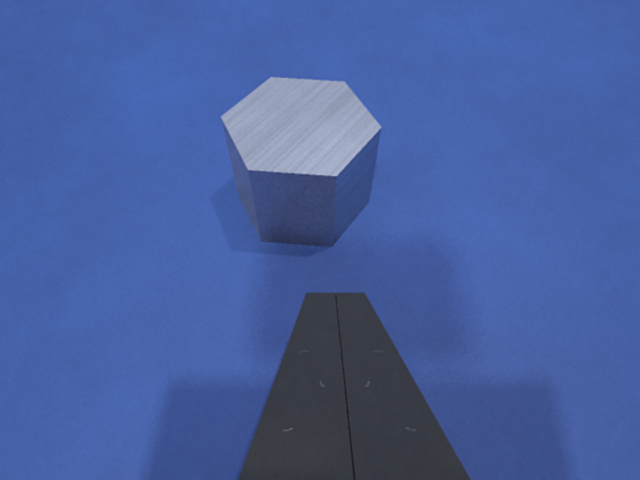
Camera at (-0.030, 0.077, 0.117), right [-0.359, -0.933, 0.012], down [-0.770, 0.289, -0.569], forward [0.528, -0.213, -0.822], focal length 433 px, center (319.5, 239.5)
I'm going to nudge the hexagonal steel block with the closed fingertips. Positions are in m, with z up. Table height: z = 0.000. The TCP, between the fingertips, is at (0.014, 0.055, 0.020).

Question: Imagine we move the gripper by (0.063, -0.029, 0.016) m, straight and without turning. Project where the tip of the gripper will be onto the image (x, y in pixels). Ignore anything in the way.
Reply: (348, 78)

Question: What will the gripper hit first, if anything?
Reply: The hexagonal steel block

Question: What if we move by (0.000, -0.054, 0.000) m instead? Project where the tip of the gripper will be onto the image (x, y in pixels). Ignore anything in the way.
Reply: (516, 240)

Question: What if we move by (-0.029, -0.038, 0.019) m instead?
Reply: (579, 323)
